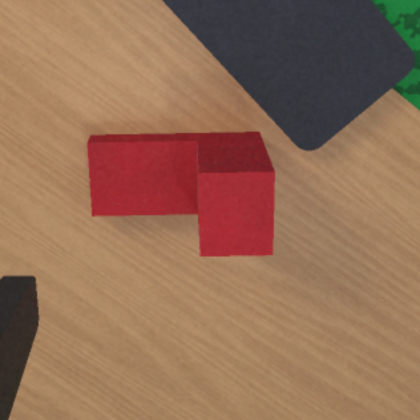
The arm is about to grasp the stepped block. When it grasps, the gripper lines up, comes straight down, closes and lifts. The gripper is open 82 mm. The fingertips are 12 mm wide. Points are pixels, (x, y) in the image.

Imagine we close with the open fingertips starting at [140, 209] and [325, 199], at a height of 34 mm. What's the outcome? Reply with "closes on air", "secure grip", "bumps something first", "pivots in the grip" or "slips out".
secure grip
